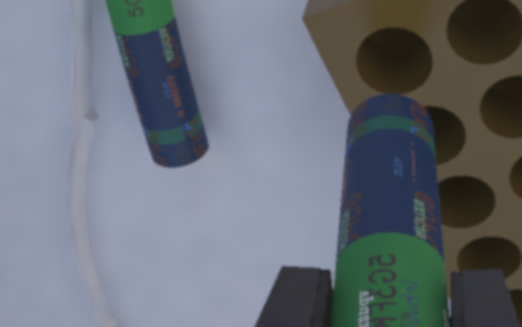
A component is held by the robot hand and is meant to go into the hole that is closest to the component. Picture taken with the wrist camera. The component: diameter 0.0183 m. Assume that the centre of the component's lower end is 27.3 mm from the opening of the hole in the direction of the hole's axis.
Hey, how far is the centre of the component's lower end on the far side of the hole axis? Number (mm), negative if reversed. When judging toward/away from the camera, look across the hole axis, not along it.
1.6

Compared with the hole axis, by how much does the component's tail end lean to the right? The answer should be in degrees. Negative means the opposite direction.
2

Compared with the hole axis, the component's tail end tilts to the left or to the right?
Right
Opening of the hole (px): x=394, y=61
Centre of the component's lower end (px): x=390, y=129
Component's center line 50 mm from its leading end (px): x=390, y=297
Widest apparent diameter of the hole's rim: 77 px
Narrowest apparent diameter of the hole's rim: 67 px
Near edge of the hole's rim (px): x=396, y=27
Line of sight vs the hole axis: 29°
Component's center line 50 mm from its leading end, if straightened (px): x=379, y=297
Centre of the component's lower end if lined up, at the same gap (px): x=389, y=123
